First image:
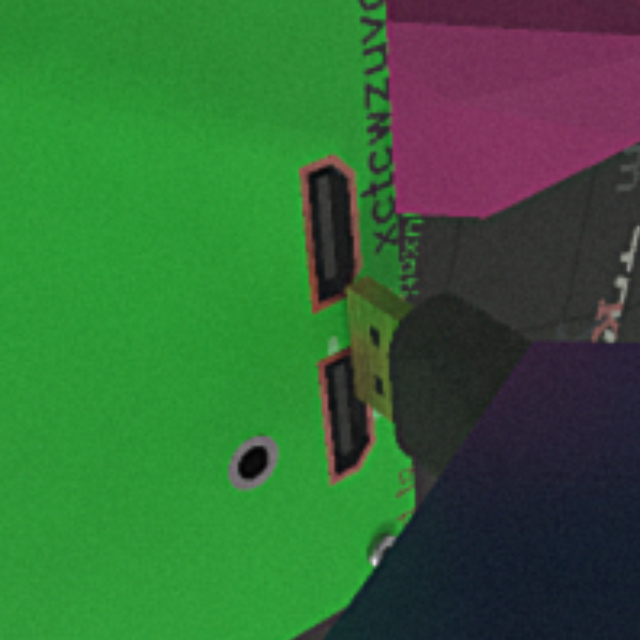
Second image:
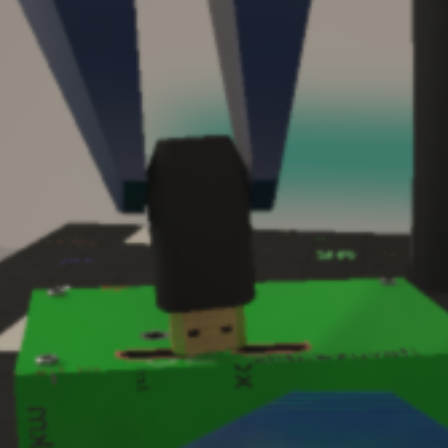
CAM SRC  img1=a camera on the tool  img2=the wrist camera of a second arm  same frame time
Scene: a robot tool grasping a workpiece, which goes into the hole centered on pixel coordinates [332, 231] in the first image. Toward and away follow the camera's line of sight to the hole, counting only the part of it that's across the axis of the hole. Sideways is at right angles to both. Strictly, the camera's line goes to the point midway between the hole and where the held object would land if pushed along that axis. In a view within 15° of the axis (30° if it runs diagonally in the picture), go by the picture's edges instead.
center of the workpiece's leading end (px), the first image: [366, 332]
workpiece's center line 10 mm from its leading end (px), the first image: [433, 378]
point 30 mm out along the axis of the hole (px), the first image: [560, 355]
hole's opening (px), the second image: [271, 348]
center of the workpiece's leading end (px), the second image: [210, 349]
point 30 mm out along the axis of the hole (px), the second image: [272, 194]
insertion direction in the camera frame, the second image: [-0.02, 0.96, 0.27]
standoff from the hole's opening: 1.1 mm
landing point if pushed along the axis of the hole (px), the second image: [210, 355]
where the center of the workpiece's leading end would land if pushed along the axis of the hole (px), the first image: [359, 327]
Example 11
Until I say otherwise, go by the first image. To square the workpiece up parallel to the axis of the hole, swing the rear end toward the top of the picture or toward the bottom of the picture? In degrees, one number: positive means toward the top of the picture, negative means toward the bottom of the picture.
3
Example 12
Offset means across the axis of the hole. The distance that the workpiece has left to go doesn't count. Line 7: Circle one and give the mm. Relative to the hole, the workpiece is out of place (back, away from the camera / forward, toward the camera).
Back, away from the camera, 10.3 mm
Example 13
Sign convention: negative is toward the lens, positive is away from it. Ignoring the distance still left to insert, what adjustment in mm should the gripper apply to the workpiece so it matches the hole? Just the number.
-10.3
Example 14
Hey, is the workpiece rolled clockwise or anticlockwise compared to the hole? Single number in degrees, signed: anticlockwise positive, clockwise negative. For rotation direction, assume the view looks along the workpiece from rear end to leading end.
3
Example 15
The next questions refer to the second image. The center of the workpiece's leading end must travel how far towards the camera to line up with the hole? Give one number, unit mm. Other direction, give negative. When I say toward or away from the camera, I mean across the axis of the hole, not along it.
-4.1
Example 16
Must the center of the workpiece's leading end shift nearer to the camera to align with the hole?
no
